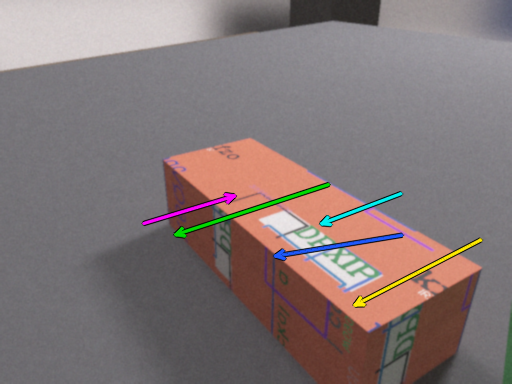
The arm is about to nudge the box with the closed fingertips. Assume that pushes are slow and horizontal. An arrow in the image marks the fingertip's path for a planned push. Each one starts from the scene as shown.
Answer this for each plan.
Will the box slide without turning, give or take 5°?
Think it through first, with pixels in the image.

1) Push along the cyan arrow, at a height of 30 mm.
Center of mass: [287, 240]
Path: [400, 193] to [321, 223]
Looking along the push, its line passes 11 mm left of the center of mass.
Pushing on the left turns it clockwise.
Answer: No

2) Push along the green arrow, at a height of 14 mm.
Center of mass: [287, 240]
Path: [328, 184] to [175, 234]
Looking along the push, its line passes 35 mm right of the center of mass.
Pushing on the right turns it counterclockwise.
Answer: No
